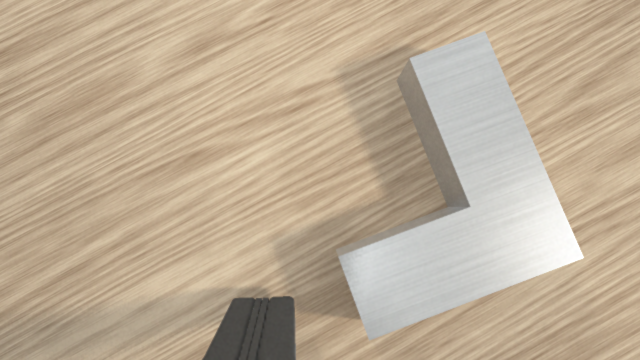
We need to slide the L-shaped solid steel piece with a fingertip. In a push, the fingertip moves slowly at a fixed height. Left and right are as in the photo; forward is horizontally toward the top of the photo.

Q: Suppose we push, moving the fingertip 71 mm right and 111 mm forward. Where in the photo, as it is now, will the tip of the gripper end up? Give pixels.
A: [444, 23]

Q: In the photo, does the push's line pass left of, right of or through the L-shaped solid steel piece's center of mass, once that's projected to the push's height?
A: Left of it

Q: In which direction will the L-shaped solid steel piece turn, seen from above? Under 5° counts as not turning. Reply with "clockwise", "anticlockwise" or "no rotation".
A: clockwise

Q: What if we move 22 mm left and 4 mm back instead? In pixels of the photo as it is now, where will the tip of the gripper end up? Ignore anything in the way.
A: [203, 320]
